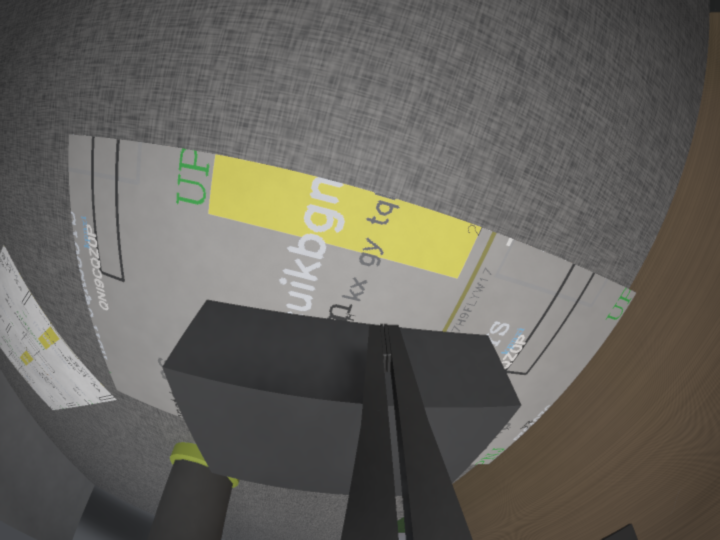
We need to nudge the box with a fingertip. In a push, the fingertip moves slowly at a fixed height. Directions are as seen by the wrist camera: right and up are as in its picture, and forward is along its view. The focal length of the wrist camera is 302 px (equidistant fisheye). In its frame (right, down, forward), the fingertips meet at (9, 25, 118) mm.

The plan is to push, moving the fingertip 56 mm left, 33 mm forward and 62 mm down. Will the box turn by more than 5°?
Yes

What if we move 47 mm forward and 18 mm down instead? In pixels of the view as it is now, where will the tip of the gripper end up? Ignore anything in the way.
(376, 345)

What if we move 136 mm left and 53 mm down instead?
(128, 411)
